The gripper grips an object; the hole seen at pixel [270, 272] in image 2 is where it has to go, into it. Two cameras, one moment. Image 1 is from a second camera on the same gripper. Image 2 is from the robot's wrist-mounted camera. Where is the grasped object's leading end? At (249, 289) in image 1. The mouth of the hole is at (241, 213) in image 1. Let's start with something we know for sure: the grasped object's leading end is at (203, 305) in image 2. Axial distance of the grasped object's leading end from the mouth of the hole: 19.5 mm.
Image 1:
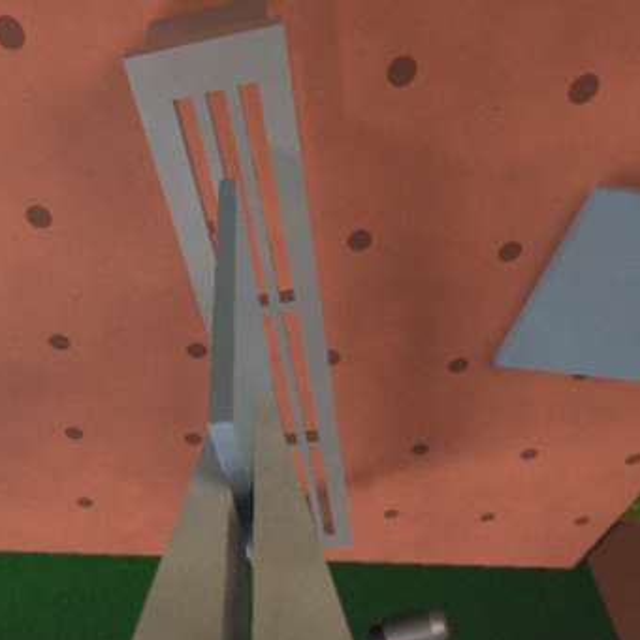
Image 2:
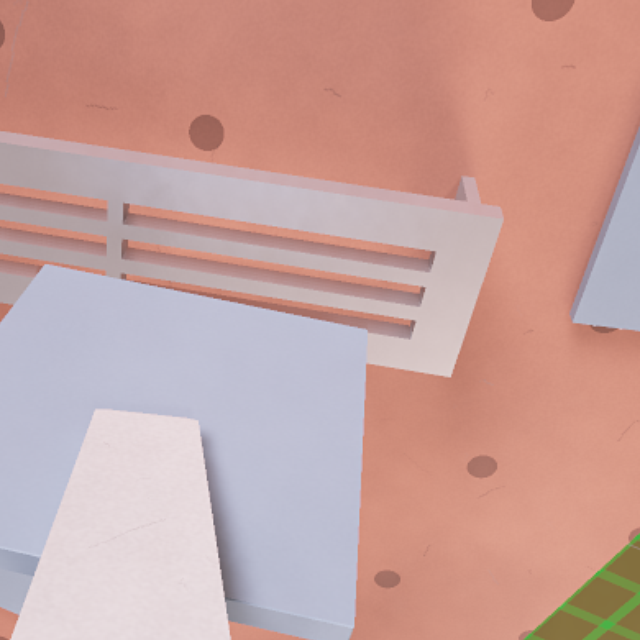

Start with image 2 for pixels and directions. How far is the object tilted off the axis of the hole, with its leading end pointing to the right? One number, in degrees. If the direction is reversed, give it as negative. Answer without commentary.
1.3

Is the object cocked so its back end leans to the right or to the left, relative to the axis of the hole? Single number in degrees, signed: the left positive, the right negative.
1.3

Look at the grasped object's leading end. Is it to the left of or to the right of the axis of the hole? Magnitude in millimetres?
11.9 mm left

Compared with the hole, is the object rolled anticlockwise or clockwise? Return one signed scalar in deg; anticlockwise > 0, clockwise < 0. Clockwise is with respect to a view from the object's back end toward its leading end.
-2.0

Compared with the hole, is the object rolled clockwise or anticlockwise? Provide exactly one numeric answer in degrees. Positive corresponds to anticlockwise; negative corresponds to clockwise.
-2.0

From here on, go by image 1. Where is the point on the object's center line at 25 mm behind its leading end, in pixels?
(249, 350)

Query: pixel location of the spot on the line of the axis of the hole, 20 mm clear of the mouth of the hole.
(242, 253)

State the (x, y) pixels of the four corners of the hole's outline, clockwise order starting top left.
(204, 93), (224, 88), (269, 305), (254, 307)

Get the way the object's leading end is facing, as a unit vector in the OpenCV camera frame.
[-0.01, -0.77, 0.63]

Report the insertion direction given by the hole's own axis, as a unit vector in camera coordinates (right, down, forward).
[-0.02, -0.76, 0.65]

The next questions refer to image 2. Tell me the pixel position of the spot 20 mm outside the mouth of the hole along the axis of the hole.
(261, 317)

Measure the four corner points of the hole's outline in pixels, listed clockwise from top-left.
(121, 238), (426, 287), (420, 307), (121, 259)

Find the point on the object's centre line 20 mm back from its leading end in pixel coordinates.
(184, 355)

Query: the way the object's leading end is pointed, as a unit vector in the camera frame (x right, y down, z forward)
[0.18, -0.59, 0.79]

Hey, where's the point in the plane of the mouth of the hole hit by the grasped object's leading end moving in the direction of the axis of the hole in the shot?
(217, 262)

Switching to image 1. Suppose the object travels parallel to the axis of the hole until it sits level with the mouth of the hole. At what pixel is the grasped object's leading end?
(247, 249)

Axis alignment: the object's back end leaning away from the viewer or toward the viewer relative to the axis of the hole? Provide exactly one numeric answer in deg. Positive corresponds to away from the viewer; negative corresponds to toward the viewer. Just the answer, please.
1.4

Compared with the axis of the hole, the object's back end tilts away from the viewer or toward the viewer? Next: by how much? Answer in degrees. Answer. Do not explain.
1.4° away
